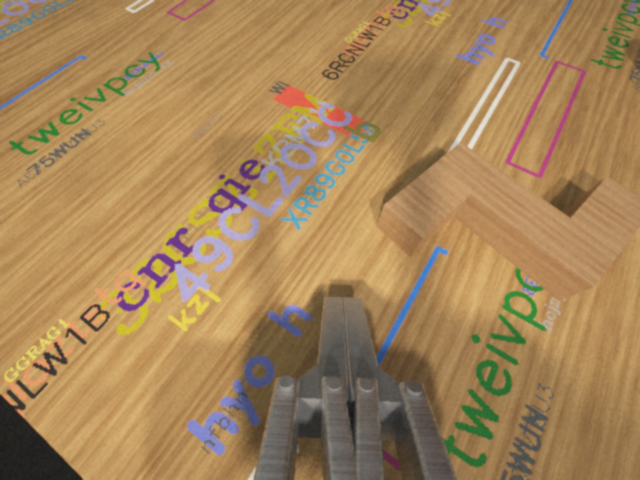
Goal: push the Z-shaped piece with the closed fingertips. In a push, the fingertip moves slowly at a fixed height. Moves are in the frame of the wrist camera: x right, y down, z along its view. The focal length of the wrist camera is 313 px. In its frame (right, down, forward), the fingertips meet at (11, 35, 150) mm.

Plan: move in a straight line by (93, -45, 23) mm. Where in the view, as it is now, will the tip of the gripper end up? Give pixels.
(507, 222)

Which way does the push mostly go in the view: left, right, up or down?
right

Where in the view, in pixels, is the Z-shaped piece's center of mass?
(507, 217)

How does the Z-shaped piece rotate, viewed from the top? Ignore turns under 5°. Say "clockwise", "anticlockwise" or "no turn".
no turn
